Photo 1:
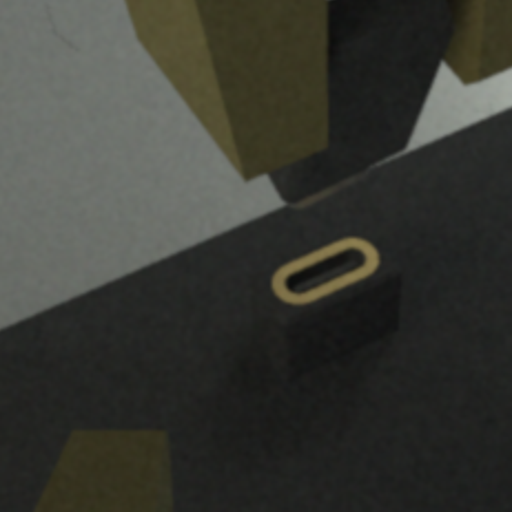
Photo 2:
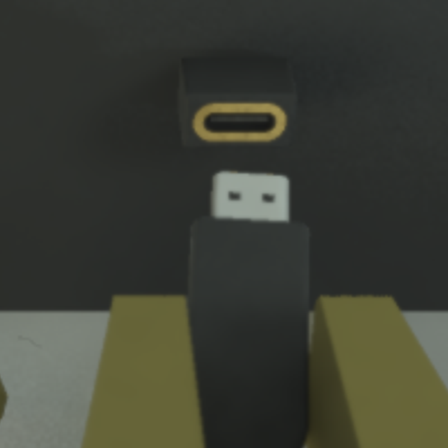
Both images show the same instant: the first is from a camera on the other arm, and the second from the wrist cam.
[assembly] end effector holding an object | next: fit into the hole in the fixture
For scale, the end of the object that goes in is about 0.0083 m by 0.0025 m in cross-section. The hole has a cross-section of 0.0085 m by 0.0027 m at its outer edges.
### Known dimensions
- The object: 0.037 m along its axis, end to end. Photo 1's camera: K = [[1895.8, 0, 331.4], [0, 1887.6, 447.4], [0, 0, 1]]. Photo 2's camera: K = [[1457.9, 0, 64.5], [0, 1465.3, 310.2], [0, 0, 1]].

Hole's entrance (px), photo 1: (325, 271)
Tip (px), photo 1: (326, 182)
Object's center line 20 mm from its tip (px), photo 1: (352, 94)
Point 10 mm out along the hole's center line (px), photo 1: (325, 201)
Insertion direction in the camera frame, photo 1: [0.00, 0.55, 0.84]
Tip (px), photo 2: (251, 179)
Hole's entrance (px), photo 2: (239, 122)
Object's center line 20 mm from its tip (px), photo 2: (246, 337)
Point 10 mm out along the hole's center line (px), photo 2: (248, 167)
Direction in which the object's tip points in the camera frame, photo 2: [0.09, -0.85, 0.53]
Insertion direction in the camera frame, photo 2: [0.00, -0.60, 0.80]
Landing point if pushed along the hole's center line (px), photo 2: (240, 122)
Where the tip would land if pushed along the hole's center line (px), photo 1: (325, 270)
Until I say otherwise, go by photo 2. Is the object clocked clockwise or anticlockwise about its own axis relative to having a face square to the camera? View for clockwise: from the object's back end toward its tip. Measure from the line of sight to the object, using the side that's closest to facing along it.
Clockwise
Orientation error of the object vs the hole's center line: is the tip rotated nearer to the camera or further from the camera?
Nearer
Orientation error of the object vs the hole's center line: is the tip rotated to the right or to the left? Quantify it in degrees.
Right, 10.0°
